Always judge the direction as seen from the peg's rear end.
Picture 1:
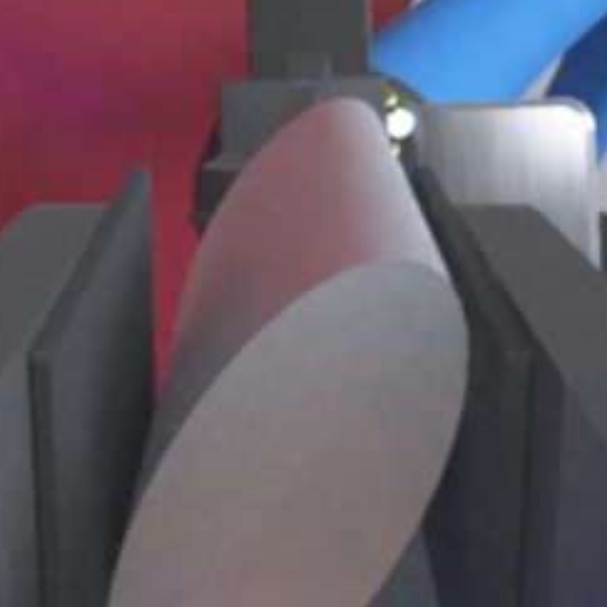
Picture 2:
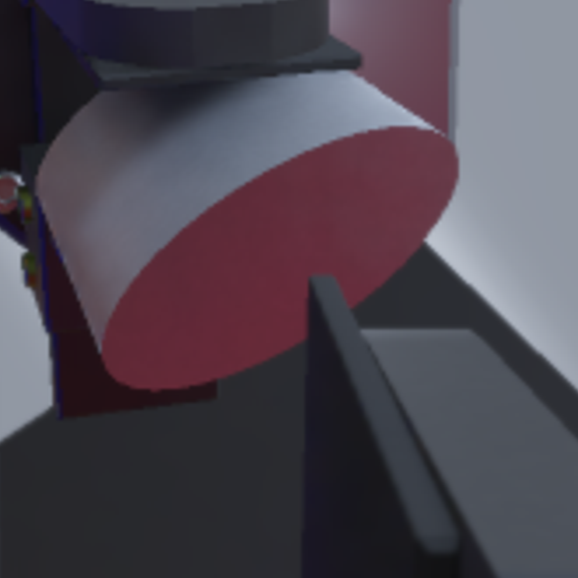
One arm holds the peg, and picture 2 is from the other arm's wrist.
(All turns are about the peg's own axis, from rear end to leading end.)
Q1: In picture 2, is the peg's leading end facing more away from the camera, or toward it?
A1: toward
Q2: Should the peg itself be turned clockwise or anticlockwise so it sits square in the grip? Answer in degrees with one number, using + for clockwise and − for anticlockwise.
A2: -29
